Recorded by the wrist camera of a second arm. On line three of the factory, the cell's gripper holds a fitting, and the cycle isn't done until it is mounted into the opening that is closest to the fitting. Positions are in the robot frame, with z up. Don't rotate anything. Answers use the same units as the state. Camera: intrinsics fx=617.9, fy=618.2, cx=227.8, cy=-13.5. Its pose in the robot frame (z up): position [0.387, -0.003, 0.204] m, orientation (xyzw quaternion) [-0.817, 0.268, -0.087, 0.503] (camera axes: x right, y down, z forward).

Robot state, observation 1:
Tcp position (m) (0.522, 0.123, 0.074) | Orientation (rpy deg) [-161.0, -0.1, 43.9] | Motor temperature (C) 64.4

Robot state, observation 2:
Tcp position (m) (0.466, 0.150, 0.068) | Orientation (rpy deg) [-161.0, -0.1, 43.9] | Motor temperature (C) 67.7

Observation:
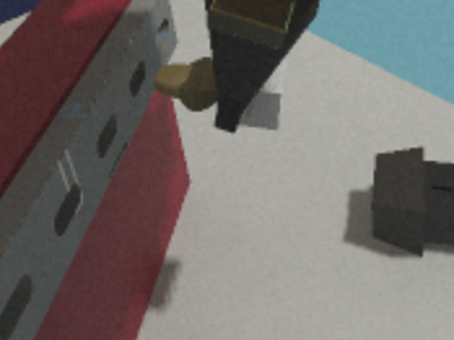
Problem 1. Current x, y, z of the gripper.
(0.466, 0.150, 0.068)
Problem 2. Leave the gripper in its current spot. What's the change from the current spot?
(0.000, 0.000, 0.000)
